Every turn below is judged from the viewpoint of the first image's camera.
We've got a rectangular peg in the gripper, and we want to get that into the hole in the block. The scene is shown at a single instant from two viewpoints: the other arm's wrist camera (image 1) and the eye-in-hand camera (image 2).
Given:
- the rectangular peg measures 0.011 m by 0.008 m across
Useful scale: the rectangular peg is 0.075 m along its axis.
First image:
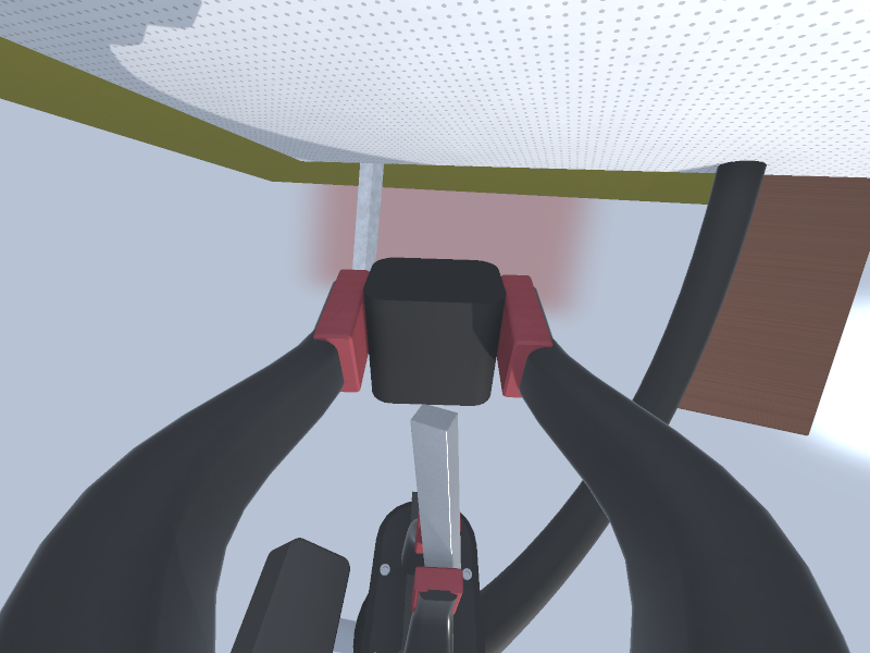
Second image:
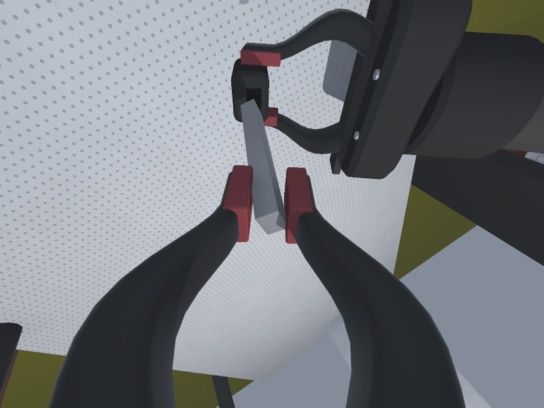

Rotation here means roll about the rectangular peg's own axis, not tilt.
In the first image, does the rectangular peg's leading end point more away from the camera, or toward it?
toward
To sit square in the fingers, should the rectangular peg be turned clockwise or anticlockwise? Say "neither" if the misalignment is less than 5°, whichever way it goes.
anticlockwise
